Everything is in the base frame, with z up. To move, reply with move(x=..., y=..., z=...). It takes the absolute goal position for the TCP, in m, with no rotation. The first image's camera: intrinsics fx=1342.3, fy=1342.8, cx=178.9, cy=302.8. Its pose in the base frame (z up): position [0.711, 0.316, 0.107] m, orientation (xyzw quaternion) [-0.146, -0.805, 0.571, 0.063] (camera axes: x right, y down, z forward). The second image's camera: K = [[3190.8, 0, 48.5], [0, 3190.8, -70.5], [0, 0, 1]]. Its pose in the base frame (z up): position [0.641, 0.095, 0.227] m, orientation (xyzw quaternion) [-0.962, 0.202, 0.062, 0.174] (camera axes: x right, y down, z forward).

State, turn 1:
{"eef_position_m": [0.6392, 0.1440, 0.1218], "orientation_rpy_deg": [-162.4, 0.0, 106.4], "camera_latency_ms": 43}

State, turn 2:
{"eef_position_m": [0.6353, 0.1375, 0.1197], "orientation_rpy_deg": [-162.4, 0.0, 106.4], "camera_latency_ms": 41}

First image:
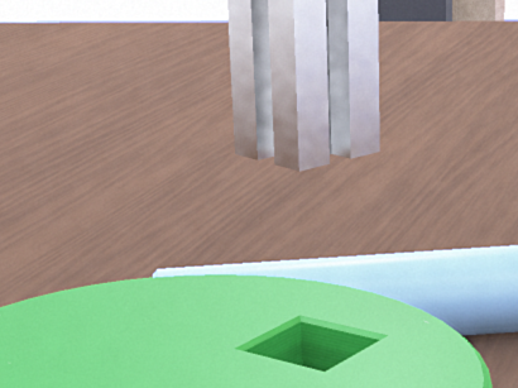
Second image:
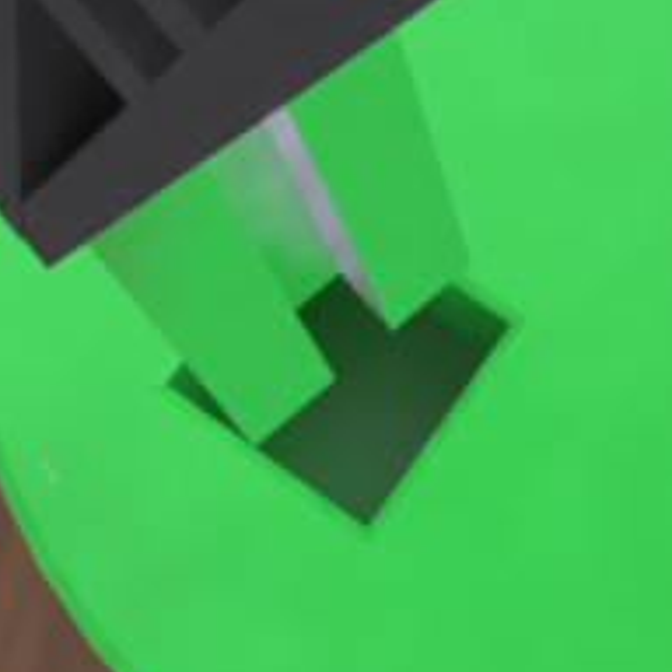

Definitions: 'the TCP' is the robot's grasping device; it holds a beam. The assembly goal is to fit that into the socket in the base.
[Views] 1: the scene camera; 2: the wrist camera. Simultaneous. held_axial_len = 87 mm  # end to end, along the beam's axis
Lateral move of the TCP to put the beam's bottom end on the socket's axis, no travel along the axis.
move(x=0.6355, y=0.1375, z=0.1197)
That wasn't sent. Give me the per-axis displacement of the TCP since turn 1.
[-0.0039, -0.0065, -0.0021]
